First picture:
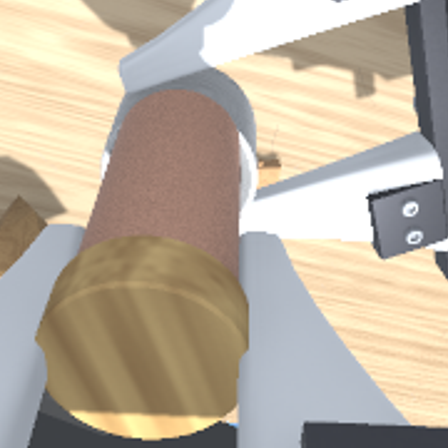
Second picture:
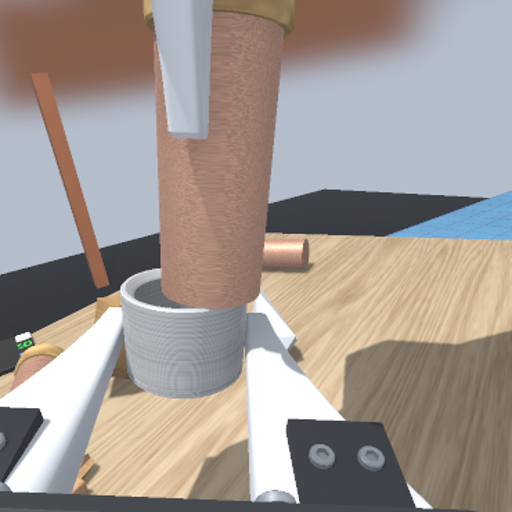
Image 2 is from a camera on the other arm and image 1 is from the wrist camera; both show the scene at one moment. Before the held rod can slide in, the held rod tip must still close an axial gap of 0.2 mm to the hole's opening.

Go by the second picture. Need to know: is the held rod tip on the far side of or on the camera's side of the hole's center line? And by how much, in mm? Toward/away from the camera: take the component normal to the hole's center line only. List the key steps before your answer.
The second picture: tip at (211, 288), hole at (185, 285)
The first picture: tip at (179, 148), hole at (178, 179)
Let g be the gap along the axis, d the offset away from the second picture's camera, and s the offset to the right in the second picture
s ≈ 6.6 mm
In the second picture it looks -0.9 mm out along the axis: 0.94 g + 0.35 d - 0.01 s = -0.9
In the first picture it looks -0.8 mm across the axis (right is positive): -0.87 d - 0.5 s = -0.8
Solving: g = 0.2 mm, d = -2.9 mm
Final answer: Camera's side, 2.9 mm
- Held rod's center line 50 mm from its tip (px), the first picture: (152, 308)
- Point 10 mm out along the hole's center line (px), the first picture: (174, 204)
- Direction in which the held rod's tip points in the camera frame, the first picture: [0.04, -0.61, 0.79]
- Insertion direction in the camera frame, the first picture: [0.03, -0.61, 0.79]
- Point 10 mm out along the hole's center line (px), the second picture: (184, 246)
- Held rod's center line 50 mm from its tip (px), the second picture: (218, 41)
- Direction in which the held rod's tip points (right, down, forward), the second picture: [-0.04, 0.89, 0.46]
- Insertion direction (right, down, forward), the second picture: [-0.04, 0.89, 0.46]
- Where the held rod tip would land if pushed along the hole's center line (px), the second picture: (211, 289)
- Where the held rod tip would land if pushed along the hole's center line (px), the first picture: (179, 148)
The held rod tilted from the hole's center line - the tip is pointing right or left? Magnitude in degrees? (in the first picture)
0°
